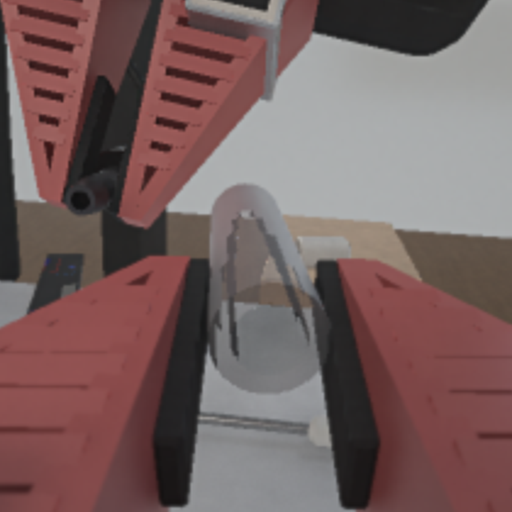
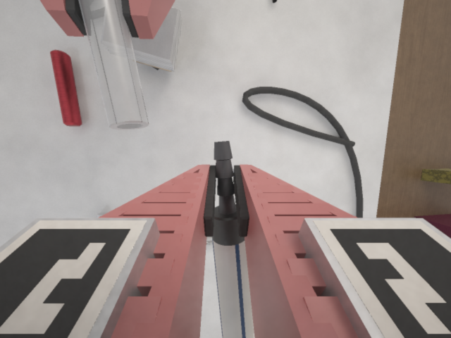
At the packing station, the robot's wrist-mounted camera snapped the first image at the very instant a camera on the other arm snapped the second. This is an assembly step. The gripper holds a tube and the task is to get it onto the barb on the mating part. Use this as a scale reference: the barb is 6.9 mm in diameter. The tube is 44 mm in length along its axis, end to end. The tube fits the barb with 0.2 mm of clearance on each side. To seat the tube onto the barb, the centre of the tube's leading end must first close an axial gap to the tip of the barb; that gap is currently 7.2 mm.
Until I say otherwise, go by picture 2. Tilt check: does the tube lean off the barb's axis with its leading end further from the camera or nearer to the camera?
Nearer

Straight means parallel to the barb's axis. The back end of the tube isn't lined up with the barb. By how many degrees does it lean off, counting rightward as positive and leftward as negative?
-3.8°
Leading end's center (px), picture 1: (245, 217)
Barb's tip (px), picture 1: (80, 200)
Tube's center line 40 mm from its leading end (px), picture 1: (266, 323)
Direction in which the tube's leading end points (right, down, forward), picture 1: [-0.07, -0.35, 0.93]
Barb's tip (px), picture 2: (221, 141)
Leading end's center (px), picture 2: (130, 126)
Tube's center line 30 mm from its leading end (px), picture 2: (107, 25)
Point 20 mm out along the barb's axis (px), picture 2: (216, 80)
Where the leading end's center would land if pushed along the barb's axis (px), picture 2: (134, 148)
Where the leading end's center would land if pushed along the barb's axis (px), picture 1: (246, 209)

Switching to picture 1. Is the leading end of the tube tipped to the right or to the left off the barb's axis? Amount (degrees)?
Left, 4.0°

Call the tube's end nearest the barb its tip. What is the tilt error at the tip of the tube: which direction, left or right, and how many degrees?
Left, 4.0°

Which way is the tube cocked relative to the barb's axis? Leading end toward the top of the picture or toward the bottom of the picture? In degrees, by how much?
Up, 4.3°

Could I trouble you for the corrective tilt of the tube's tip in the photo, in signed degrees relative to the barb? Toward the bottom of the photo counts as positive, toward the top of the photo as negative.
+4.3°
